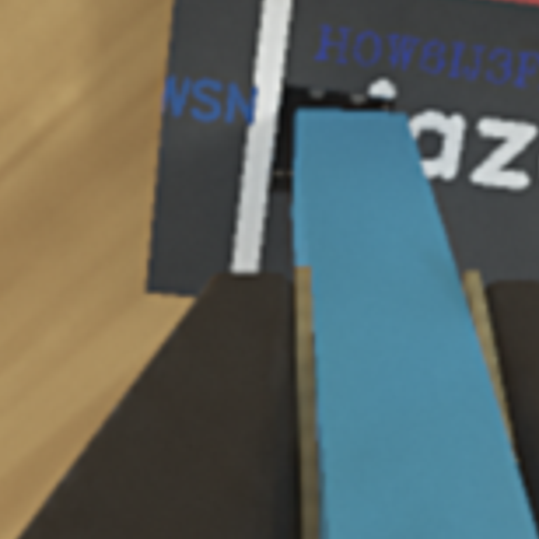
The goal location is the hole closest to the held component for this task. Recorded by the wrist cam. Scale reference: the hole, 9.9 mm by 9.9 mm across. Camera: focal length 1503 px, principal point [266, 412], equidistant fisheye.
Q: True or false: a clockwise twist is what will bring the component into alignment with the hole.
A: True
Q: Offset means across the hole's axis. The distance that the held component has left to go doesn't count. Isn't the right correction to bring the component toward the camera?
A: Yes
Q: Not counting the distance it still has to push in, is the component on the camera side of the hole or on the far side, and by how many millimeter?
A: On the far side, 1.4 mm.
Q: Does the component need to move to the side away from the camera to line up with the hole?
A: No
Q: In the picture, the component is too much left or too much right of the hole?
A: Too much right
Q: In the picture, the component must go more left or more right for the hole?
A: More left
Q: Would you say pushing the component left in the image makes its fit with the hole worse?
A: No
